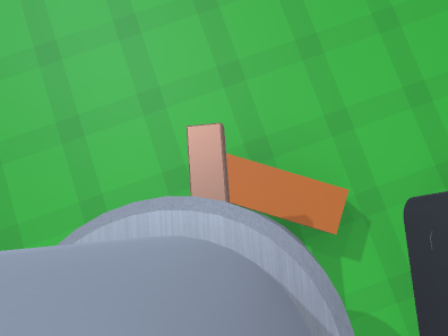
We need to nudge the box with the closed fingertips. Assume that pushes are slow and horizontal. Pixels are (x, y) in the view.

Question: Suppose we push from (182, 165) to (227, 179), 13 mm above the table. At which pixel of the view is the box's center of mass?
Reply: (279, 195)

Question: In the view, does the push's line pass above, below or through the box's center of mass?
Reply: Through it

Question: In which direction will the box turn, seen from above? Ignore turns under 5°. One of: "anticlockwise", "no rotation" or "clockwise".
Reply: no rotation
